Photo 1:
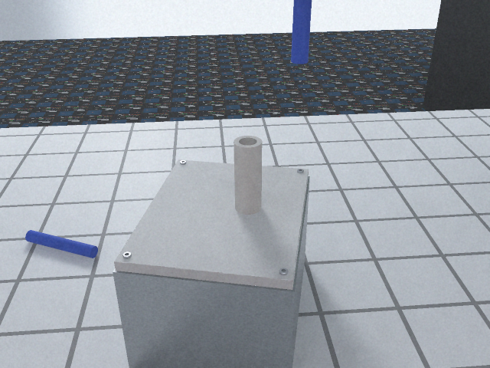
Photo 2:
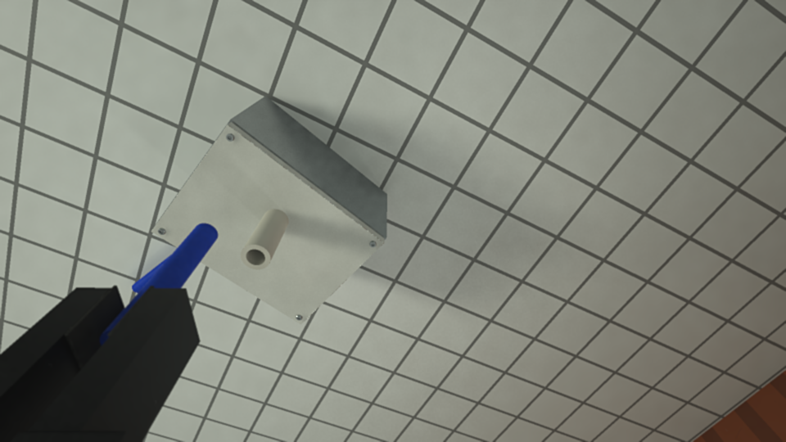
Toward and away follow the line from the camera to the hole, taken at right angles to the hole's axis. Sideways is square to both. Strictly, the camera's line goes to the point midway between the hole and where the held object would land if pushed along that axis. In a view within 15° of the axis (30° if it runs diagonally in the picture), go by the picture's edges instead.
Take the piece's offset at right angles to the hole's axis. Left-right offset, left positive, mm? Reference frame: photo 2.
25.7 mm

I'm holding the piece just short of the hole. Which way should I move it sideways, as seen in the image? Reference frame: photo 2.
Right.

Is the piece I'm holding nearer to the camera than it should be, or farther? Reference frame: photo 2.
It's nearer than it should be.

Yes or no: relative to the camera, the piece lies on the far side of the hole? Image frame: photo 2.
No
